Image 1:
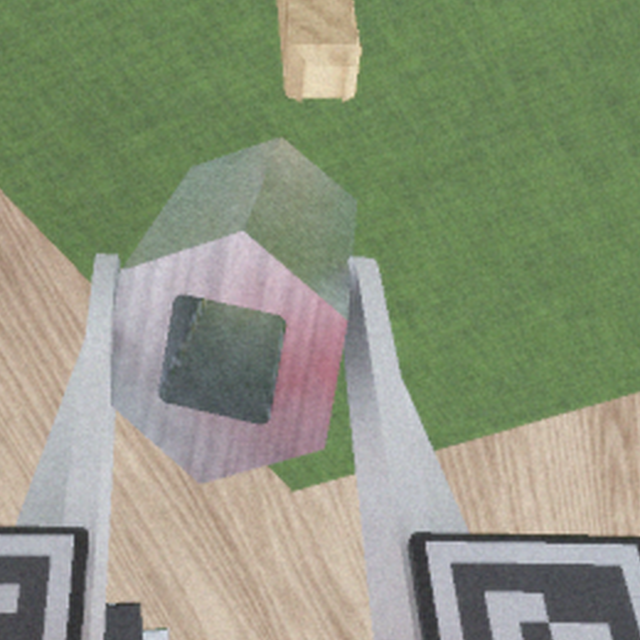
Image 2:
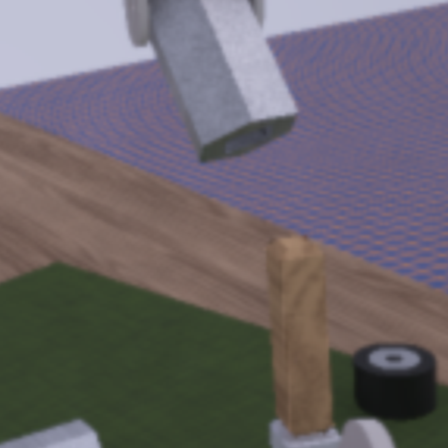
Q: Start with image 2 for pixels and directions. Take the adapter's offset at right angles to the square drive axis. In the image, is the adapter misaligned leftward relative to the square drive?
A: Yes
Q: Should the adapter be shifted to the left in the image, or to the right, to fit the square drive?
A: It should be shifted to the right.
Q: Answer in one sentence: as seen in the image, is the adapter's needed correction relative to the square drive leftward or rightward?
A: Its needed correction is rightward.
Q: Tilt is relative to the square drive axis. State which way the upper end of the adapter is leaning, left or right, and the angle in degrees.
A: Left, 19 degrees
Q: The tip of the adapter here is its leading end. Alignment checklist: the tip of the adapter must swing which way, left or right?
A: left
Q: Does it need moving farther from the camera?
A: Yes.
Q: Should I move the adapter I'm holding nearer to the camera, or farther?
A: I should move it farther.
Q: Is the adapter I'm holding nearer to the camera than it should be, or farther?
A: It's nearer than it should be.
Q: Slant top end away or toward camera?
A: toward
